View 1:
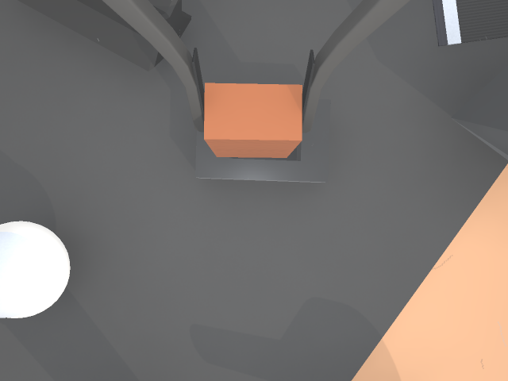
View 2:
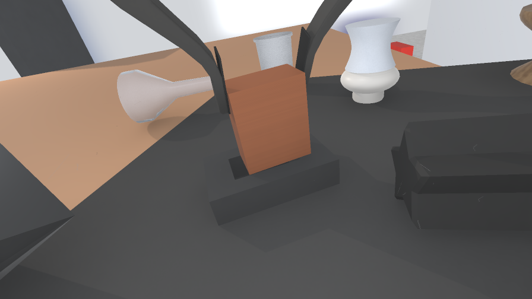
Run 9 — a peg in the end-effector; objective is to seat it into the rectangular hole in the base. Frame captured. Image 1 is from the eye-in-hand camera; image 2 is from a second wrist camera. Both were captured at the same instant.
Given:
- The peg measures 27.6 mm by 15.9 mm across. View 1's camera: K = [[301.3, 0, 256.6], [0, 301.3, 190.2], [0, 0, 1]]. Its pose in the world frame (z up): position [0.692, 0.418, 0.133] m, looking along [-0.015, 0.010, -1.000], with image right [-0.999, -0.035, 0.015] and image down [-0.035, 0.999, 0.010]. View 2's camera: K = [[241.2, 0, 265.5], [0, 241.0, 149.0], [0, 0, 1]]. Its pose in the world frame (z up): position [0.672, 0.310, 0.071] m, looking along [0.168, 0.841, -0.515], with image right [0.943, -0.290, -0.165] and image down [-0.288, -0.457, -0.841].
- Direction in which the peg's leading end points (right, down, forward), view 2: [0.16, 0.82, 0.55]
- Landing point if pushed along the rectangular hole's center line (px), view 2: [274, 155]
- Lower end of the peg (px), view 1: [252, 137]
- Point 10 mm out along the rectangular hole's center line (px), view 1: [266, 134]
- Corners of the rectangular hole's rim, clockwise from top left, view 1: [230, 116], [302, 118], [300, 161], [229, 158]

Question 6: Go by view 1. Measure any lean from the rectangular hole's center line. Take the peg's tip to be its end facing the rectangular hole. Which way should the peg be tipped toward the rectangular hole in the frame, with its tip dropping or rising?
rising
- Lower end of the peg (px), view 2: [274, 154]

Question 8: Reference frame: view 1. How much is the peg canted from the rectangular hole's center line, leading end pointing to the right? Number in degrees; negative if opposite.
-1
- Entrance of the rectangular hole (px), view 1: [265, 138]
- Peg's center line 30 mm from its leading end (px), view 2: [262, 89]
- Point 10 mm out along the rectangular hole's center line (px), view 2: [258, 139]
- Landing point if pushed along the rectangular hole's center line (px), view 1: [252, 137]
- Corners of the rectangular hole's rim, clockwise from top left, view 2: [228, 159], [286, 141], [300, 158], [234, 179]
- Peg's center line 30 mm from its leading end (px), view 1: [253, 116]
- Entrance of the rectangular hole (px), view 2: [262, 159]

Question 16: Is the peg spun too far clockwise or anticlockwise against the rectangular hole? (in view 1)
anticlockwise

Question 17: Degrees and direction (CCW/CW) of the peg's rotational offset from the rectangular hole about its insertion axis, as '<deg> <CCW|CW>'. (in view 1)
2 CCW
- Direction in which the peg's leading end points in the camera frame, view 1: [-0.03, 0.03, 1.00]
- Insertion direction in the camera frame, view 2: [0.17, 0.84, 0.51]

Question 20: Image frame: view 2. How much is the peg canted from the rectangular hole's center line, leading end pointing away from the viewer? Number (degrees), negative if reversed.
3
